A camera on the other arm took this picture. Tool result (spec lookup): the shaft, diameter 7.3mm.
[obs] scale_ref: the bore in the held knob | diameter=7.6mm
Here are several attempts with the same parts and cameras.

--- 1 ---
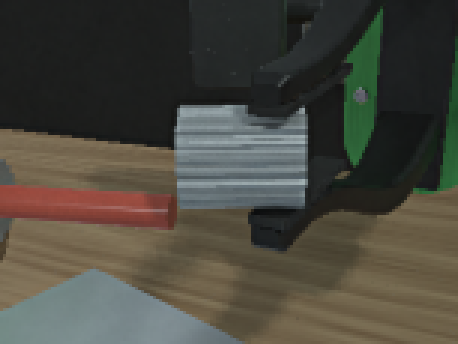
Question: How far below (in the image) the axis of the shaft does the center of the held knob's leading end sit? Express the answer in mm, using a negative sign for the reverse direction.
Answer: -11.1
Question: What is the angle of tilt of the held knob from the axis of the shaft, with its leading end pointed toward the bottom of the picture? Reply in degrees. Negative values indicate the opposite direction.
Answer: 4
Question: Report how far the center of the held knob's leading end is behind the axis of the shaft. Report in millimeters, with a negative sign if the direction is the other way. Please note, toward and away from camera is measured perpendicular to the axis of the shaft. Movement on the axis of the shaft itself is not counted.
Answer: -3.2
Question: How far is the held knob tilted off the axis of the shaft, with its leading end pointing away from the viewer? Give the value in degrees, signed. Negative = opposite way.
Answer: -10
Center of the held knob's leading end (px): [180, 157]
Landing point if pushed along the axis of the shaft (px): [170, 157]

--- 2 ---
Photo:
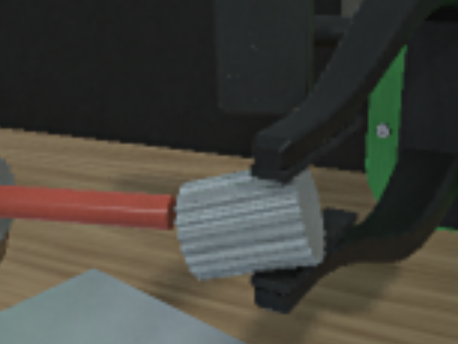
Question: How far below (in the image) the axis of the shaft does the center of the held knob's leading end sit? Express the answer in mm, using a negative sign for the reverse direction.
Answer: 3.3
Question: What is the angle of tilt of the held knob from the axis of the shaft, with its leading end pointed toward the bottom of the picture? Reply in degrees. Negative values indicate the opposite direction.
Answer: 13
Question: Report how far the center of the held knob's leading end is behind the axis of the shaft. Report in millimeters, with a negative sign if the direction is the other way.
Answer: 1.5
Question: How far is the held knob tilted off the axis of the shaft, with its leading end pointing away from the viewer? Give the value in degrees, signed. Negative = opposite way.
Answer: 7
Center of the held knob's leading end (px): [195, 230]
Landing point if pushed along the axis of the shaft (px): [172, 229]

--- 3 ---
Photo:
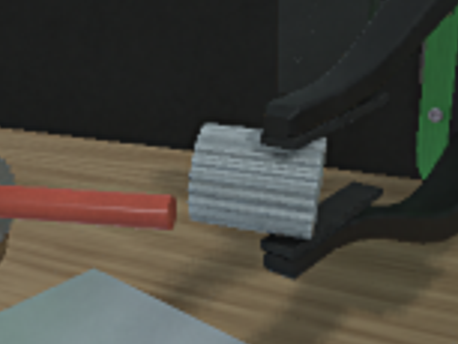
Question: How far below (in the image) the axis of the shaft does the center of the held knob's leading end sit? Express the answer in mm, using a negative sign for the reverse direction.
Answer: -8.6
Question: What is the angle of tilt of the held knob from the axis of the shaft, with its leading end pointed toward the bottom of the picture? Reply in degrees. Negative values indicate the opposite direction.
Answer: -5
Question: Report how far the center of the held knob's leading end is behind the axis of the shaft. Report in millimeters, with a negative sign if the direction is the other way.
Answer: 2.5
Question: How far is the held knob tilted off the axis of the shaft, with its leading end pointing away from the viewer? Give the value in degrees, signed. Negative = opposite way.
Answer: -2
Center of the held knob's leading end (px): [200, 172]
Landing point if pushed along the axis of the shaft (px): [177, 171]

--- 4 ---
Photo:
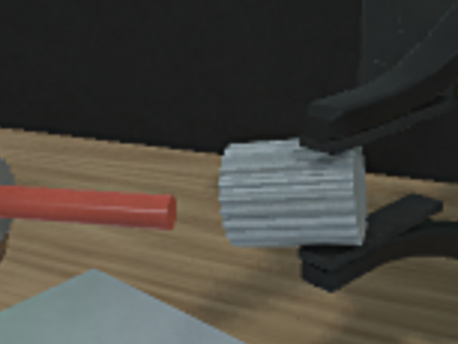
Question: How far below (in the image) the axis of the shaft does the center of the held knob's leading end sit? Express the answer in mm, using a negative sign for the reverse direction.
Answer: -4.3
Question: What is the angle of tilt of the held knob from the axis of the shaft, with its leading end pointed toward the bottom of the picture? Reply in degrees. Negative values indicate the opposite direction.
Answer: 6
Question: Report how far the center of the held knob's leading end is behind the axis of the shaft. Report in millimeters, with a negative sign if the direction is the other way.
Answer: -1.6
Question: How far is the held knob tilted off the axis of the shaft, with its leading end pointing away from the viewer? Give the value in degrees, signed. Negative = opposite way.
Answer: 5
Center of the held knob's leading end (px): [234, 195]
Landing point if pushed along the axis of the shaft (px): [170, 191]

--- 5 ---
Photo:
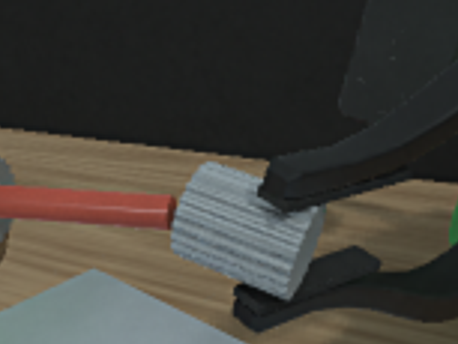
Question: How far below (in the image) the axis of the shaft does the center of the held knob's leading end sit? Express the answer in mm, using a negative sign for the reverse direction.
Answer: -1.2
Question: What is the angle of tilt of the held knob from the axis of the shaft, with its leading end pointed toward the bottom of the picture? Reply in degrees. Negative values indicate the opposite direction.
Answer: -16
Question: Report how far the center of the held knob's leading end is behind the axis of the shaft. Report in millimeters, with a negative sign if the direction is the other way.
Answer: -0.5
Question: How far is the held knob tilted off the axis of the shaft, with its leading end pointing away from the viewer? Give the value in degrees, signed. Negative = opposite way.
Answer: 5
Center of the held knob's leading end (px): [194, 208]
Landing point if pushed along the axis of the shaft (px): [171, 207]

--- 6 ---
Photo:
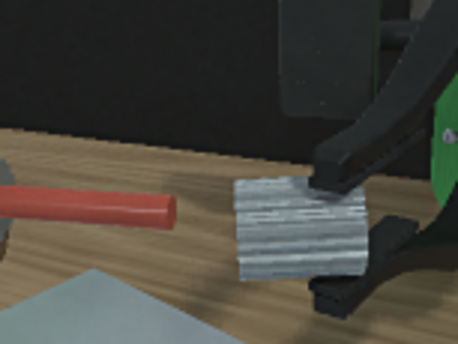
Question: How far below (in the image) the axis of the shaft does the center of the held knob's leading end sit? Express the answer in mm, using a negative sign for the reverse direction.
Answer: 2.5
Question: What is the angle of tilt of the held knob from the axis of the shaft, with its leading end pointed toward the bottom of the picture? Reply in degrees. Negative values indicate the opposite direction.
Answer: 7
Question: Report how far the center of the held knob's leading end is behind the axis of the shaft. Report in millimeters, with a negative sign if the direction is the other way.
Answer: 2.2
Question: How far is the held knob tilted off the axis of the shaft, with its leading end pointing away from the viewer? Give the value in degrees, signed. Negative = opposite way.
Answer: -10
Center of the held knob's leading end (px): [237, 230]
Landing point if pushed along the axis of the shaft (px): [174, 225]

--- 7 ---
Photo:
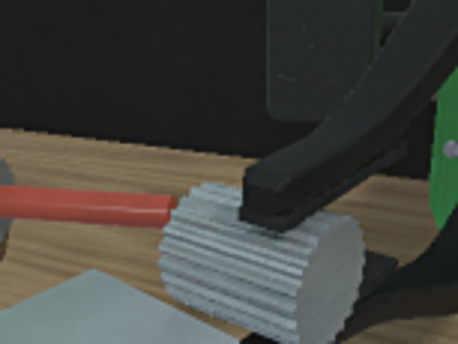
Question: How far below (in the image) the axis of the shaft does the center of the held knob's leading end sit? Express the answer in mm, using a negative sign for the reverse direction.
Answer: 4.9
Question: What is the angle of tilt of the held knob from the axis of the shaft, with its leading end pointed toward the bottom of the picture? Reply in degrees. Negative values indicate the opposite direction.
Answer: -10
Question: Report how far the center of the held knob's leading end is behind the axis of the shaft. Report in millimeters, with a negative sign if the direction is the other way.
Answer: -26.2
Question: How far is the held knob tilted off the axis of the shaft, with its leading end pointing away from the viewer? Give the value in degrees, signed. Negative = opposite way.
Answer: 22
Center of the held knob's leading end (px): [199, 242]
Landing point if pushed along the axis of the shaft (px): [126, 236]

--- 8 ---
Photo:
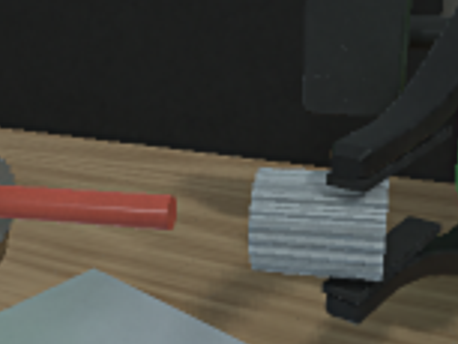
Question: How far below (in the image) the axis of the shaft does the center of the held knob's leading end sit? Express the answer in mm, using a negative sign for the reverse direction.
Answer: 0.0
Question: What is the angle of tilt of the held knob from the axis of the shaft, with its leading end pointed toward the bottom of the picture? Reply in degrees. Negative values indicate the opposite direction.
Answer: 0
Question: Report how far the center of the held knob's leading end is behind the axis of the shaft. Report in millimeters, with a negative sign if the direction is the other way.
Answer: 0.0
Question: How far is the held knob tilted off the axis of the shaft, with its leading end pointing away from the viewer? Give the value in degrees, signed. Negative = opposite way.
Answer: 0
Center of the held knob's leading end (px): [257, 218]
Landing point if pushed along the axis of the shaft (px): [171, 213]
